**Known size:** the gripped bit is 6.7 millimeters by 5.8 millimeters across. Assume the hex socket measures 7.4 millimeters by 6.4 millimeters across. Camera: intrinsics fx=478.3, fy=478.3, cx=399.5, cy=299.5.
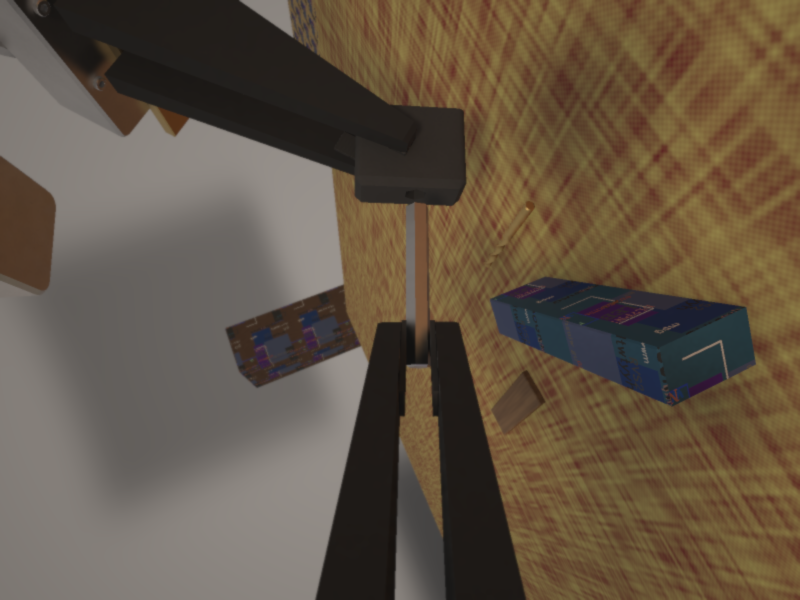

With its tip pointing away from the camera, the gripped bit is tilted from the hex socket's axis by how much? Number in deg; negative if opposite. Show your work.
Tip at (417, 206)
30 mm back along its center line: (418, 308)
If it were straight, that would be at (418, 308)
The difference has a component of 0.0 px towards the camera
At about 0.86 px/mm, that's 0.0 / 0.86 = 0.0 mm
Its back end leans asin(0.0 / 30) = 0° that way
=> 0
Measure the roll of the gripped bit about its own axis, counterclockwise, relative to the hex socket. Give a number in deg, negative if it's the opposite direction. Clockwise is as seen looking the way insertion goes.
19
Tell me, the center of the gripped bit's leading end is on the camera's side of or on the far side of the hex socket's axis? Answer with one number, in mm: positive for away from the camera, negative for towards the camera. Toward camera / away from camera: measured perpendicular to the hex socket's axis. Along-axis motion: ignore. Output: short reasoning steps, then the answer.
Tip at (417, 206), hex socket at (415, 194)
Gap along the axis ≈ 13.2 mm
Pushed straight in, it lands at (416, 164)
Its miss has a component of 29.8 px towards the camera
Scale that way ≈ 1.57 px/mm
Offset = 29.8 / 1.57 = 19.0 mm
=> -19.0
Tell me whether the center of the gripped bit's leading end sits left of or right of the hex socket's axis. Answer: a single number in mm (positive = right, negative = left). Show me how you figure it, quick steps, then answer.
Tip at (417, 206), hex socket at (415, 194)
Gap along the axis ≈ 13.2 mm
Pushed straight in, it lands at (416, 164)
Its miss has a component of 1.9 px right
Scale that way ≈ 3.21 px/mm
Offset = 1.9 / 3.21 = 0.6 mm
=> 0.6
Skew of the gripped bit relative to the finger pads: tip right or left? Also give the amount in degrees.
0°
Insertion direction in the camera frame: [0.00, -0.97, 0.25]
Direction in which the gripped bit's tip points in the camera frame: [0.00, -0.97, 0.25]
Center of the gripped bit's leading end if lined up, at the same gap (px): (415, 231)
